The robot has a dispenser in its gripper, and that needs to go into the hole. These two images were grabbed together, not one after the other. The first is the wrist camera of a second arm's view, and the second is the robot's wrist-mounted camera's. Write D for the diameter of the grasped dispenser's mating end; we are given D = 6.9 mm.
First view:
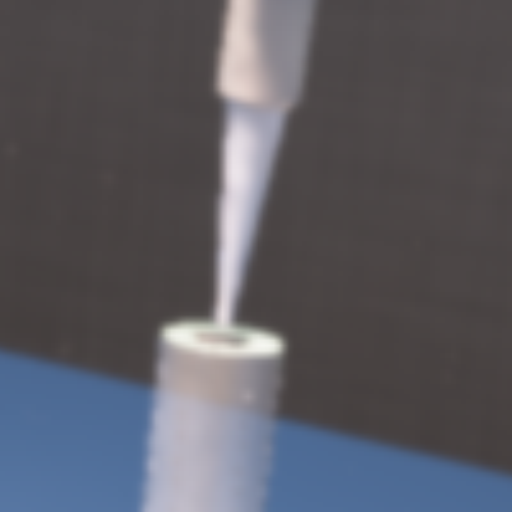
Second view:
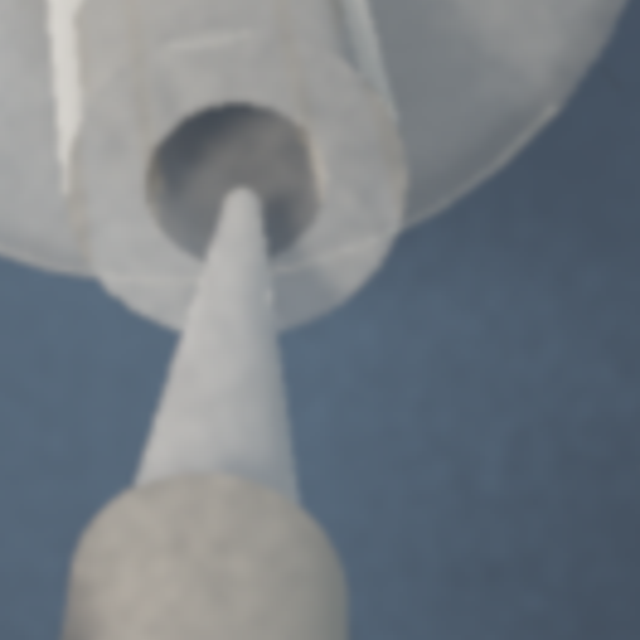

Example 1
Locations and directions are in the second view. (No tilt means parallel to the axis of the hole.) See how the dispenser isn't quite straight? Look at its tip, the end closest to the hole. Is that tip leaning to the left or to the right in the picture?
Right
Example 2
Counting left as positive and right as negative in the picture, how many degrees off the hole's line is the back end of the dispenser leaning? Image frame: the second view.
7°
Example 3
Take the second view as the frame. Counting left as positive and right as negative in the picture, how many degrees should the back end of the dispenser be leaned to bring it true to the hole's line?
-7°
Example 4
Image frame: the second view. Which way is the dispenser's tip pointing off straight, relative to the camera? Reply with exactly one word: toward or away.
away
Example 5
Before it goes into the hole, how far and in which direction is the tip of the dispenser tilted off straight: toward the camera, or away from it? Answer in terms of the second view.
2° away from the camera
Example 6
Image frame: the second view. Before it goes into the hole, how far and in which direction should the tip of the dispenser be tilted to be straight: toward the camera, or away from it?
2° toward the camera
